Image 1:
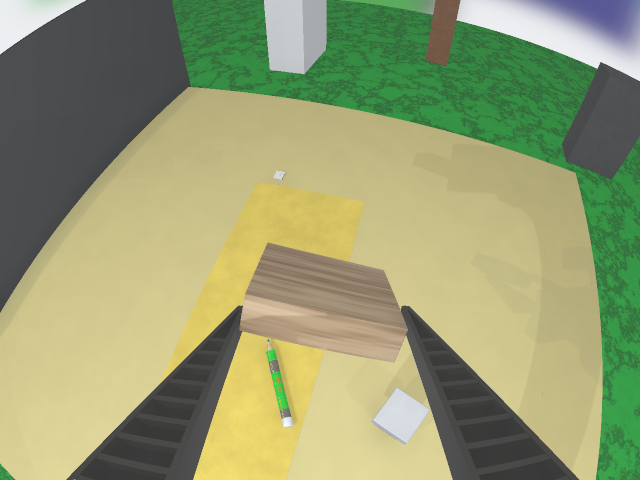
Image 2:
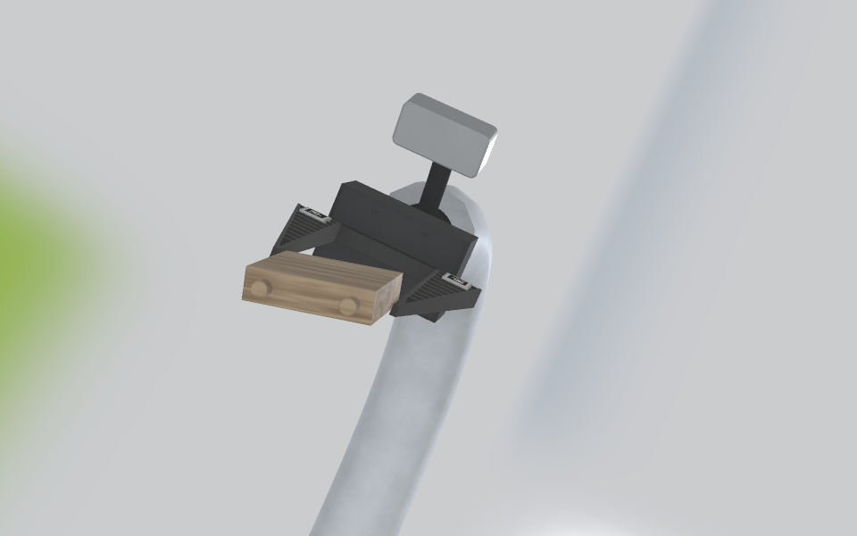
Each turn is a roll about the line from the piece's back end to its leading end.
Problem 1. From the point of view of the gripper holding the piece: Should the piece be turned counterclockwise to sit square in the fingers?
Yes
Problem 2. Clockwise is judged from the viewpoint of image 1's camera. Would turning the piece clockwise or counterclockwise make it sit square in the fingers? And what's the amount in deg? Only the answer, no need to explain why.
Counterclockwise, 15°
